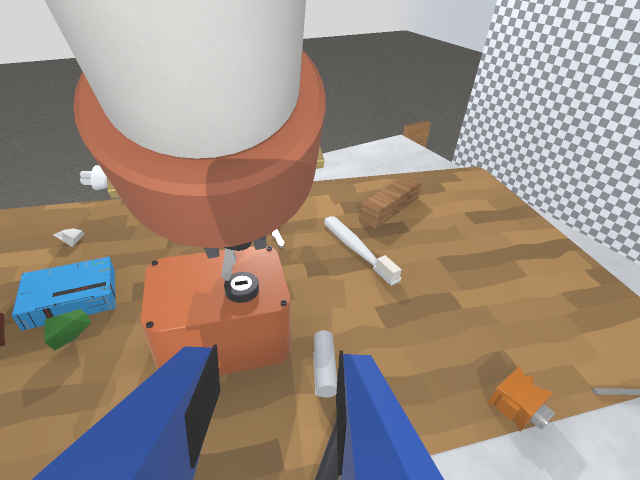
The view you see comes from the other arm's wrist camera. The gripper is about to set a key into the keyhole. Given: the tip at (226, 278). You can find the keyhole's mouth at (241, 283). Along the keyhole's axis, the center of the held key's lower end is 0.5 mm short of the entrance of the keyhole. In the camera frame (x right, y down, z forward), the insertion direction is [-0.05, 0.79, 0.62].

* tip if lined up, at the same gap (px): (241, 282)
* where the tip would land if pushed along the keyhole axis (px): (227, 279)
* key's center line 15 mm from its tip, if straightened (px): (224, 260)
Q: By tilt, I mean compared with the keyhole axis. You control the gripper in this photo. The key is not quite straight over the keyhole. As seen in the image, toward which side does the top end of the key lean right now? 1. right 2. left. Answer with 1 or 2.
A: 1
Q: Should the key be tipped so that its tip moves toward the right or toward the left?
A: Its tip should move toward the right.
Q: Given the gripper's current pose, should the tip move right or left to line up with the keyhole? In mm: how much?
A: 8 mm right
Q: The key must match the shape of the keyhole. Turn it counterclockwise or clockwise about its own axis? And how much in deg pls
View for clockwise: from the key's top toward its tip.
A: Can't tell exactly from this view: probably between 5.0° counterclockwise and 35.0° counterclockwise. I'd look again from closer, or from another side.
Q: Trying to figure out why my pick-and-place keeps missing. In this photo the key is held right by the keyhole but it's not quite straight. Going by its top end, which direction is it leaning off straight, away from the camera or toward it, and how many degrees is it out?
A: Toward the camera, 8.2°
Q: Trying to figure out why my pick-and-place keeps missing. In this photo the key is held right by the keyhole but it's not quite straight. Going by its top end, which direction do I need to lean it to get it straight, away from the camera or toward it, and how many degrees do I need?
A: Away from the camera, 8.2°
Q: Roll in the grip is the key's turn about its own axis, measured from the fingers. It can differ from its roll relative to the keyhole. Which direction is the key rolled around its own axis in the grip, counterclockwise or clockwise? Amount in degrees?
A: Hard to tell from this view: somewhere between 37.0° clockwise and 7.0° clockwise. I'd look again from closer, or from another side.
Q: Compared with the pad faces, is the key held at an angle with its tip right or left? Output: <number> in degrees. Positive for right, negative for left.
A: -14.1
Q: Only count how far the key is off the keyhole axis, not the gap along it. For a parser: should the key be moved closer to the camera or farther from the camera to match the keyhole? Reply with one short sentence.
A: It should be moved closer to the camera.
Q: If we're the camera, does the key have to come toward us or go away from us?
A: toward us
